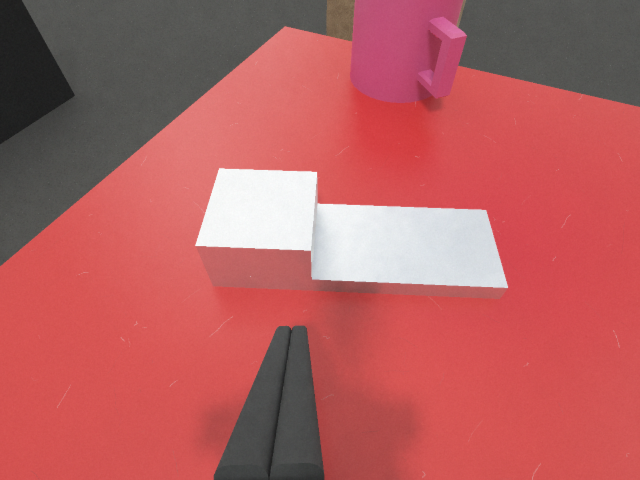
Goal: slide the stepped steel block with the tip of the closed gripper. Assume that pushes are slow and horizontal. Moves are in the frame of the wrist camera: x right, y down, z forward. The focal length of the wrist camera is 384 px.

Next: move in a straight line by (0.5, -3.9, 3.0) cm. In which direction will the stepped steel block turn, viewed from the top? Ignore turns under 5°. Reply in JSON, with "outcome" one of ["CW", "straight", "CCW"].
{"outcome": "straight"}
